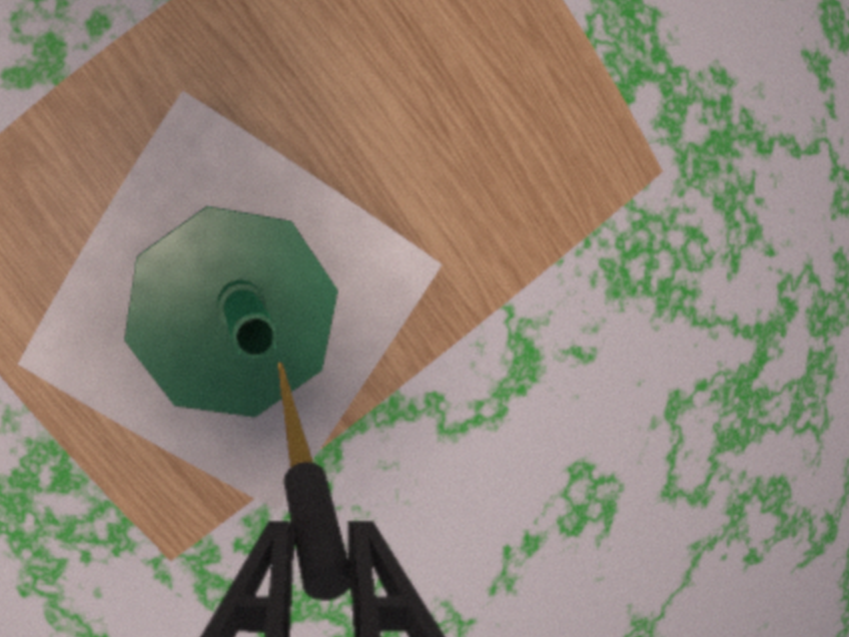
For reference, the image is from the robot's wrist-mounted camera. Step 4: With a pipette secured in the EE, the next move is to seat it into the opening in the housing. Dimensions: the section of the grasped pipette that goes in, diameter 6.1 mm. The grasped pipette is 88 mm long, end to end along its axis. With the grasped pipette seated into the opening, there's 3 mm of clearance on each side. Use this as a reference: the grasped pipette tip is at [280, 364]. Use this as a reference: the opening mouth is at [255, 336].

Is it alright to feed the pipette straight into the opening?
No. Swing the pipette's back end 15 deg toward the top of the picture, pivoting on its tip. Shift the pipette 4.9 mm to the left and 3.0 mm toward the top of the picture. Then guide it straight in.
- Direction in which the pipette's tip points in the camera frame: [-0.14, -0.45, 0.88]
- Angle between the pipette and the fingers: 12 deg
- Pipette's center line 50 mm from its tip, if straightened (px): [308, 419]
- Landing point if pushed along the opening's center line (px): [270, 345]
